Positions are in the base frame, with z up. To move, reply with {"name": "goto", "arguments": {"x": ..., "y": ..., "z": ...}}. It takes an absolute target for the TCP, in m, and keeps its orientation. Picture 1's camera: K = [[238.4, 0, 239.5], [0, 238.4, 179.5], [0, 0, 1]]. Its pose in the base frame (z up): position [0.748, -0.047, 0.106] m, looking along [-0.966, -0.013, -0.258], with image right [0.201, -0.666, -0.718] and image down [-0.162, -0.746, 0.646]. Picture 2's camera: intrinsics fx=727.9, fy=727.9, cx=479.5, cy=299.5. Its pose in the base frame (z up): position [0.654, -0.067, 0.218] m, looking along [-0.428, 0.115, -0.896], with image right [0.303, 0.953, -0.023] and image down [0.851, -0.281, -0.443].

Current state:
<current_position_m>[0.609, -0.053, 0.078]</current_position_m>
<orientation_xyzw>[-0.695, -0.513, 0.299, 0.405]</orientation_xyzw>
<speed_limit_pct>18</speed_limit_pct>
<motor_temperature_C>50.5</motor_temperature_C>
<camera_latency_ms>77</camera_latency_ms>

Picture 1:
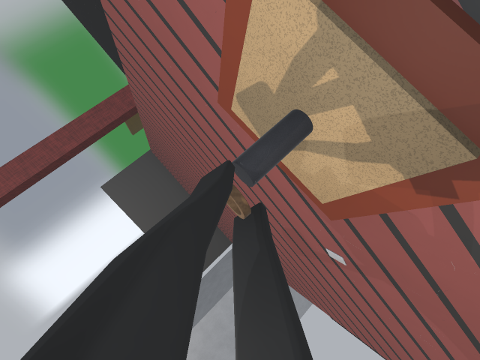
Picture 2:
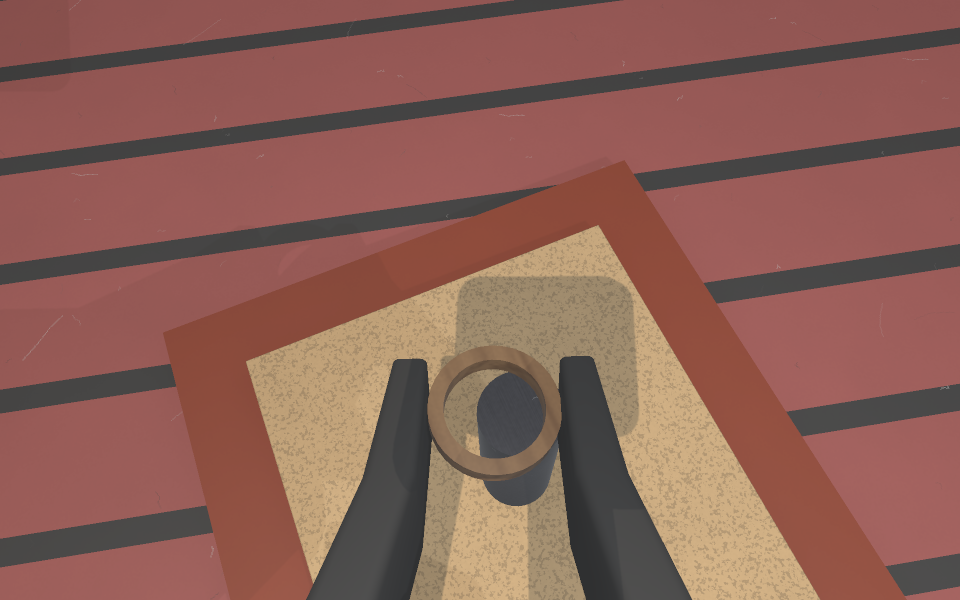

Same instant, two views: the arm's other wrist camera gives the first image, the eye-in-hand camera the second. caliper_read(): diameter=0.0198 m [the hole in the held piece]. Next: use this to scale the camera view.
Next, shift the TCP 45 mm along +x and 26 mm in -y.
{"name": "goto", "arguments": {"x": 0.654, "y": -0.079, "z": 0.078}}

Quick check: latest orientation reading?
[-0.695, -0.513, 0.299, 0.405]
